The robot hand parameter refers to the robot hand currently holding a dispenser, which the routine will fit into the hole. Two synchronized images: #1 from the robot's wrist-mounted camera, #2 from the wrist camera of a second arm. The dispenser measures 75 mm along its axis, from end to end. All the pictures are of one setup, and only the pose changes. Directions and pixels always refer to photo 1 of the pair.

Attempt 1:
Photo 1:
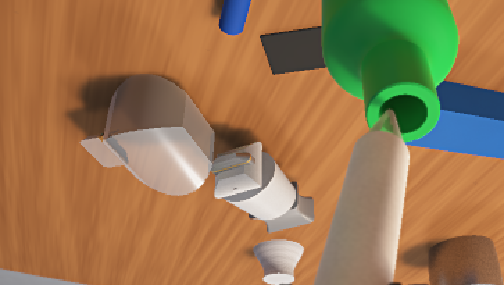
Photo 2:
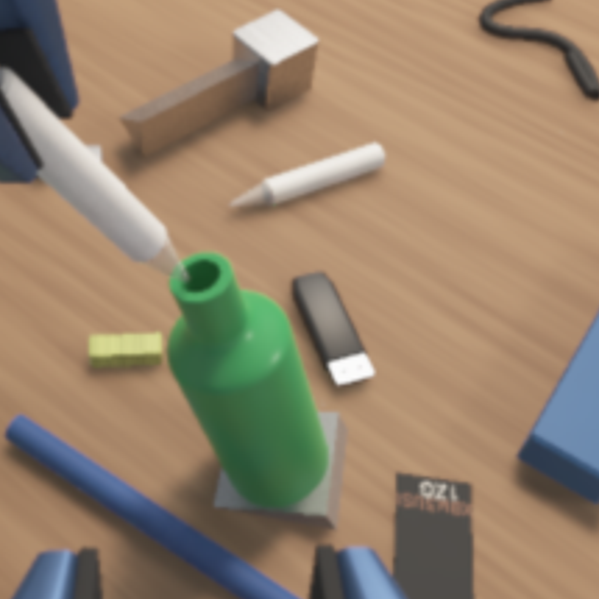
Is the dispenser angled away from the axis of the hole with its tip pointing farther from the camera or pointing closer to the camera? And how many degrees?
12° farther
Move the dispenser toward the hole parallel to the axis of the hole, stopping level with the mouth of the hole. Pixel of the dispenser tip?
(388, 106)

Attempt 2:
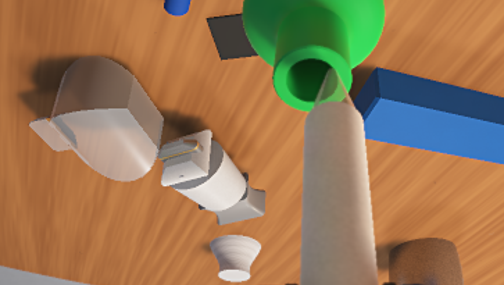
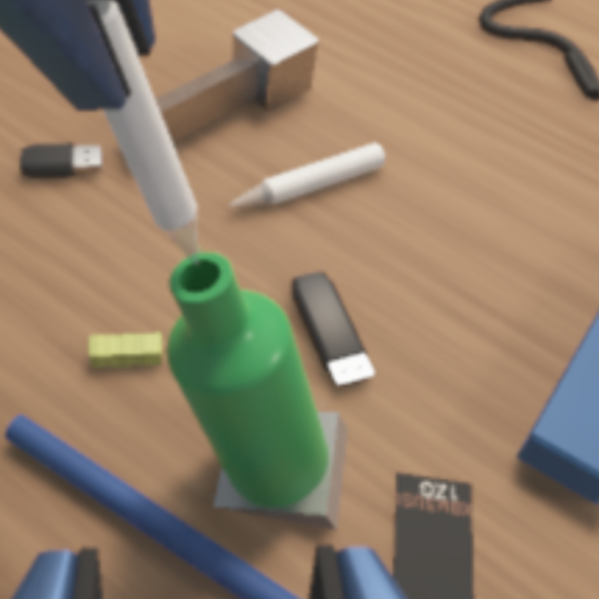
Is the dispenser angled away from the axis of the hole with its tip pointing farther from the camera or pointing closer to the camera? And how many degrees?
0°
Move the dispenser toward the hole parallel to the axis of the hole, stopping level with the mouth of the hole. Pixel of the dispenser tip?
(332, 71)
